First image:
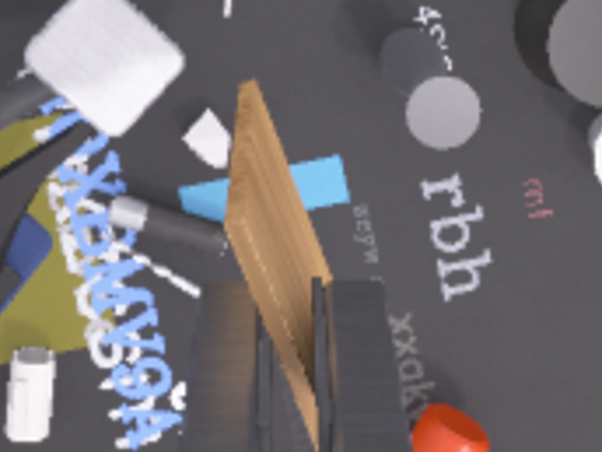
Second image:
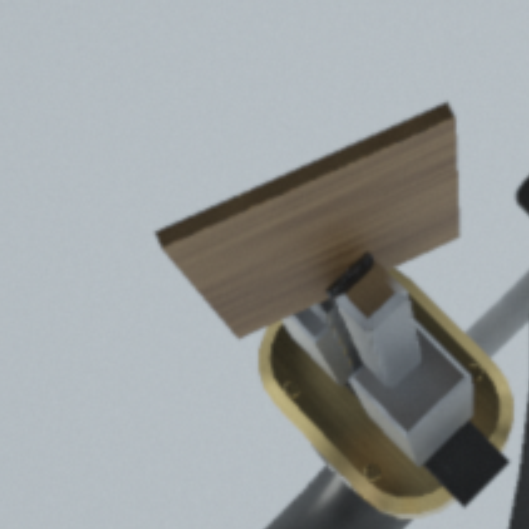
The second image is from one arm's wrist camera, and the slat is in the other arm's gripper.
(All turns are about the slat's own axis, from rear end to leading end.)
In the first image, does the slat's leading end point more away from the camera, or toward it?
away
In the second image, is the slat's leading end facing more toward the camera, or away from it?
toward
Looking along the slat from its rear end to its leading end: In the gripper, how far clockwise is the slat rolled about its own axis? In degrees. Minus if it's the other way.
-19
